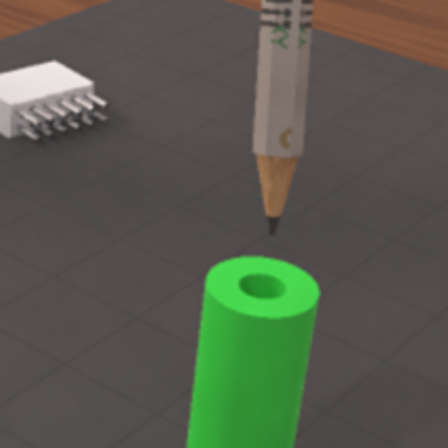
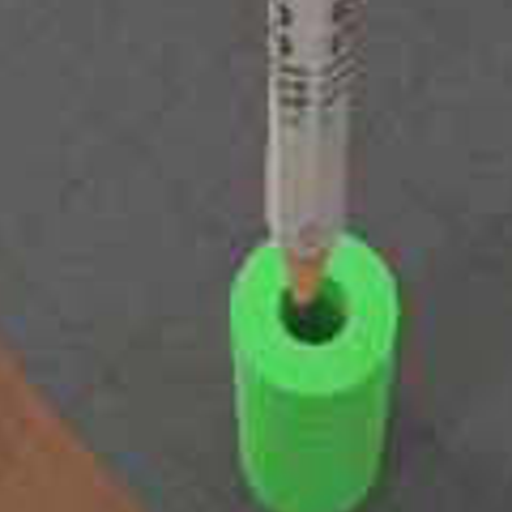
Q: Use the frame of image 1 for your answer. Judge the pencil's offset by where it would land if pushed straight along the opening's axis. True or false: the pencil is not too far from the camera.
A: True
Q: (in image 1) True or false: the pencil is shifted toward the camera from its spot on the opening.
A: True
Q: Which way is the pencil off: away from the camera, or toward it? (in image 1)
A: toward
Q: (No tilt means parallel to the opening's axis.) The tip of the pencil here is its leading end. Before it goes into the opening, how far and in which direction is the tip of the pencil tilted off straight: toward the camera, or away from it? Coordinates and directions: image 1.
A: 17° toward the camera
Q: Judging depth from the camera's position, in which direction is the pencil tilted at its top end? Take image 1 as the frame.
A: Away from the camera's position
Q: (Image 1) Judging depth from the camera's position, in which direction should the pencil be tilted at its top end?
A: Toward the camera's position
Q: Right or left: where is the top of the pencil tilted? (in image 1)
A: left
